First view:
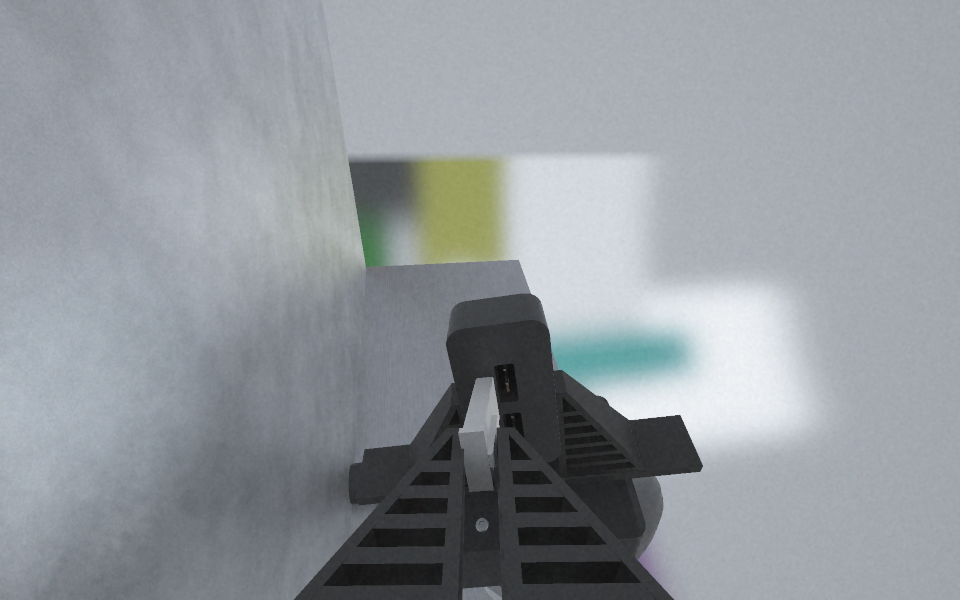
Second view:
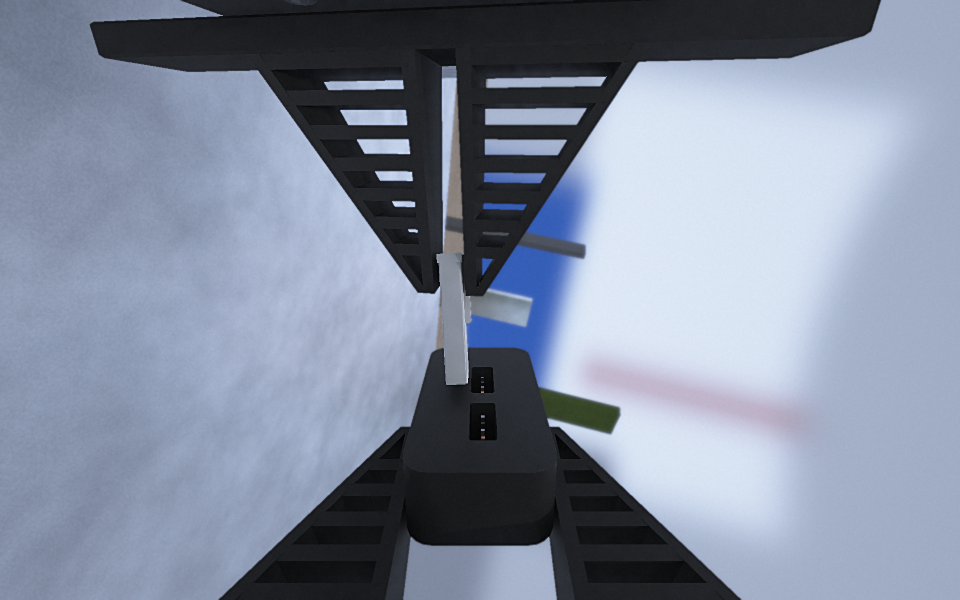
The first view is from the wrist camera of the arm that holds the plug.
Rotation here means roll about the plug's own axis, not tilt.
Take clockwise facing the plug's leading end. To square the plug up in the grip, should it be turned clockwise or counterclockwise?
Counterclockwise
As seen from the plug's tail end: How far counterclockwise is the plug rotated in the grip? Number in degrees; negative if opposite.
9
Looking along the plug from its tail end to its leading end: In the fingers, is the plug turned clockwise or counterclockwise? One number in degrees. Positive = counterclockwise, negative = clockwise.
9
